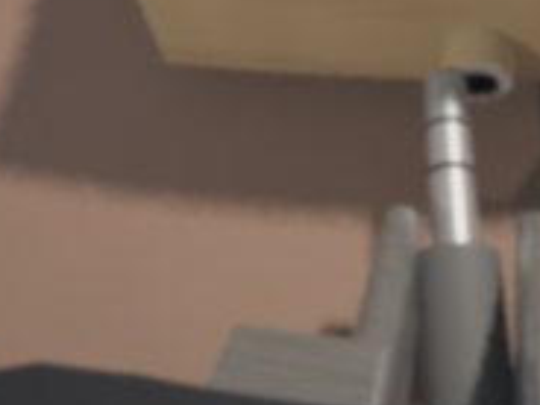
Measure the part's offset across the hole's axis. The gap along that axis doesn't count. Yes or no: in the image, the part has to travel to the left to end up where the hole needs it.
No
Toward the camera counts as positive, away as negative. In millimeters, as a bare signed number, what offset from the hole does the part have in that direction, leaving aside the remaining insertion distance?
2.6
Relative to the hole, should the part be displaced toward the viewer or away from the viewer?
Away from the viewer
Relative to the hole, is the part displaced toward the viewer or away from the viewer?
Toward the viewer
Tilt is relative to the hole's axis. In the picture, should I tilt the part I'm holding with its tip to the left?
No
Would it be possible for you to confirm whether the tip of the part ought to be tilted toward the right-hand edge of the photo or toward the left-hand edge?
It ought to be tilted toward the right-hand edge.
